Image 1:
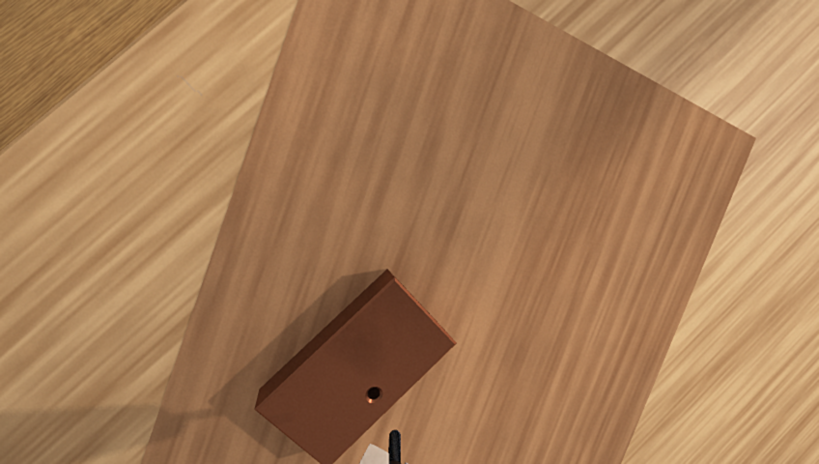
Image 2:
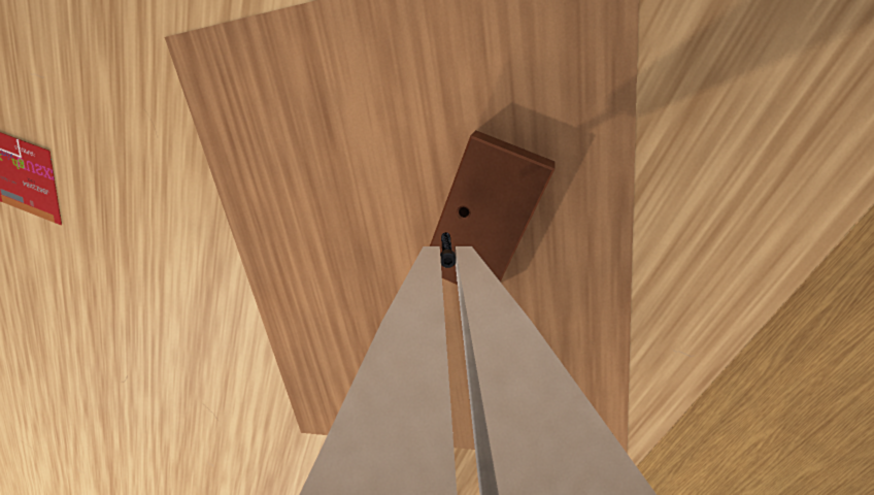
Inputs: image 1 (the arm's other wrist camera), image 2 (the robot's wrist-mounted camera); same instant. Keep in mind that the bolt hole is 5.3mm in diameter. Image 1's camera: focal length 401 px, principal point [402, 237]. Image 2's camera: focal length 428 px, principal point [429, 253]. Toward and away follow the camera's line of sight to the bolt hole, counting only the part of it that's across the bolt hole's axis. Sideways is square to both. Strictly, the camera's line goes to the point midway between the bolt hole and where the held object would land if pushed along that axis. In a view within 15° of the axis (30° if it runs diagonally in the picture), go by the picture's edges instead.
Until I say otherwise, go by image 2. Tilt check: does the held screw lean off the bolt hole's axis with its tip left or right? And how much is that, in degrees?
left, 13°
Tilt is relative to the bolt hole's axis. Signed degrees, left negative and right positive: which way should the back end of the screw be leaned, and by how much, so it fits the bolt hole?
-13°
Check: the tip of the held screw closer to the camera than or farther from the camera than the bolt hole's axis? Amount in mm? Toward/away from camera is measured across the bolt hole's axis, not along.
farther, 2.5 mm
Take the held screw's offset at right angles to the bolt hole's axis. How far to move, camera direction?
2.5 mm toward the camera.
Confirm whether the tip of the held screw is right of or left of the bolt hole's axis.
left
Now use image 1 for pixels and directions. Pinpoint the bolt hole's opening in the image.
[374, 394]
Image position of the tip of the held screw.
[395, 435]
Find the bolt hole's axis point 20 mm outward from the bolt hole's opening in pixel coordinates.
[382, 424]
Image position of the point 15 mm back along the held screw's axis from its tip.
[394, 460]
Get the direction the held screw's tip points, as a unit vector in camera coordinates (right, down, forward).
[0.00, -0.01, 1.00]
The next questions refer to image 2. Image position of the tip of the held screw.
[445, 236]
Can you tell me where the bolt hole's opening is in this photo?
[463, 212]
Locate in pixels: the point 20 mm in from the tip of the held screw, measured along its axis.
[447, 256]
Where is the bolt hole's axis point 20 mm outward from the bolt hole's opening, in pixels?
[454, 227]
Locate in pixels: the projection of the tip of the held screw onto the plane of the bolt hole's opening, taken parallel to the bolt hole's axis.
[458, 215]
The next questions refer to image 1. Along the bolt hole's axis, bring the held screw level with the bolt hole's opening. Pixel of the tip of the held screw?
[381, 393]
